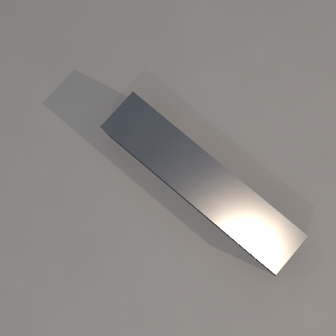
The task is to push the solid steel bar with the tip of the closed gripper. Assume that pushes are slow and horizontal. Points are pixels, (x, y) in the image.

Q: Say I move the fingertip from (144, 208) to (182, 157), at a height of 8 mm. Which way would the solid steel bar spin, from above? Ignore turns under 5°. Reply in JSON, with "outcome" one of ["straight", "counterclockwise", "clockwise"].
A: {"outcome": "clockwise"}
